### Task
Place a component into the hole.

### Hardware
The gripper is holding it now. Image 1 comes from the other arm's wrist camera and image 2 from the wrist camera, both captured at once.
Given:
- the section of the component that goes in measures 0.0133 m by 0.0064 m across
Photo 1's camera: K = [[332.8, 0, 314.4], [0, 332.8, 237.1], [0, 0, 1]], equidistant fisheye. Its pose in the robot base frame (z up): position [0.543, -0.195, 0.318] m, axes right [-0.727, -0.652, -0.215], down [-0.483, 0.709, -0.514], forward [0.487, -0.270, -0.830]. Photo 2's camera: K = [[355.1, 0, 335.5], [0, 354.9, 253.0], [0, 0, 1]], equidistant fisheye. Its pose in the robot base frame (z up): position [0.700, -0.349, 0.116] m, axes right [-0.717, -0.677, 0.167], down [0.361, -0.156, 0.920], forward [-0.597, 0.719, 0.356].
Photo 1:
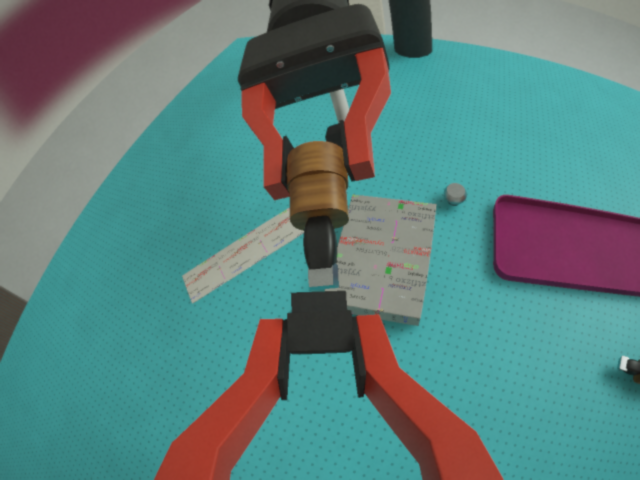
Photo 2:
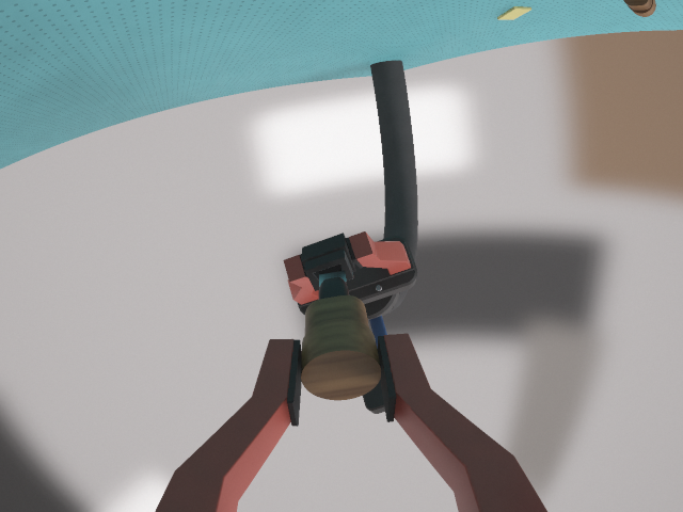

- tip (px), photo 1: [322, 287]
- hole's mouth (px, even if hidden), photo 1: [318, 295]
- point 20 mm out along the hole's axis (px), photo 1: [317, 250]
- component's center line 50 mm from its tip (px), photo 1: [318, 185]
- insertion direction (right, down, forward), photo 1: [0.03, 0.92, -0.40]
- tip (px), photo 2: [332, 277]
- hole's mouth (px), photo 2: [329, 274]
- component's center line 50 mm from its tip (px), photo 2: [338, 347]
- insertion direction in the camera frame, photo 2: [-0.05, -0.49, 0.87]
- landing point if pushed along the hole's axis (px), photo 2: [332, 273]
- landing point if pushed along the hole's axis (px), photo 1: [322, 295]

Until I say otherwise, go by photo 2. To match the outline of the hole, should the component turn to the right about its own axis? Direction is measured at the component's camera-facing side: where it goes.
no

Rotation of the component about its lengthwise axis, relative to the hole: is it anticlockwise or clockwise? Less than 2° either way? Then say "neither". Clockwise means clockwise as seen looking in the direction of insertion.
clockwise

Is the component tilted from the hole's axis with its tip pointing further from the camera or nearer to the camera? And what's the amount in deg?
nearer, 0.6°

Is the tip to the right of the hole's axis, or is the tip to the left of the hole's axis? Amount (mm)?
right, 1.6 mm

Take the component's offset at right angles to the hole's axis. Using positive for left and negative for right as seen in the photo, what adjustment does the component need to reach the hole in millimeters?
+1.6 mm

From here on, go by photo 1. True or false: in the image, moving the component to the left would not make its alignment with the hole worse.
True

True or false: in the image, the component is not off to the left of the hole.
True
